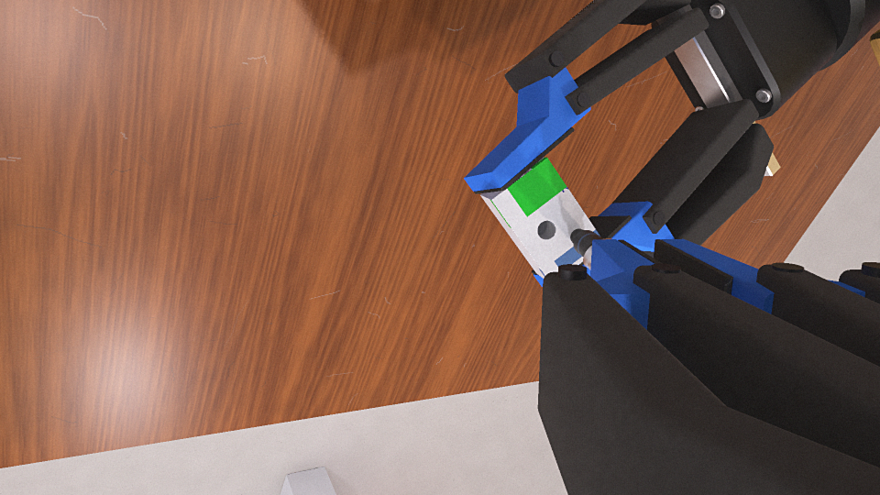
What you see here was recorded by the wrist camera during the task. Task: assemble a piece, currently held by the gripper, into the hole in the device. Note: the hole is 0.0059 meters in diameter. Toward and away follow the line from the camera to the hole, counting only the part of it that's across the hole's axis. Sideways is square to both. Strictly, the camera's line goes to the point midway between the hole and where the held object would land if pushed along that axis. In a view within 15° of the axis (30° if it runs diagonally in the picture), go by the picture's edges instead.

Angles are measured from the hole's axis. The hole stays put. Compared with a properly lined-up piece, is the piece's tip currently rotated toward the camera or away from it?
The tip is rotated 5° away from the camera.
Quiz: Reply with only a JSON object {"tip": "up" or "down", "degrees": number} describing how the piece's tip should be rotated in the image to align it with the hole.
{"tip": "down", "degrees": 5}
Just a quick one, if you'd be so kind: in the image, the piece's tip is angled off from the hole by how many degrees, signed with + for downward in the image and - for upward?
-5°
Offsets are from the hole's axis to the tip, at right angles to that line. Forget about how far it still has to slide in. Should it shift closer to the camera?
Yes
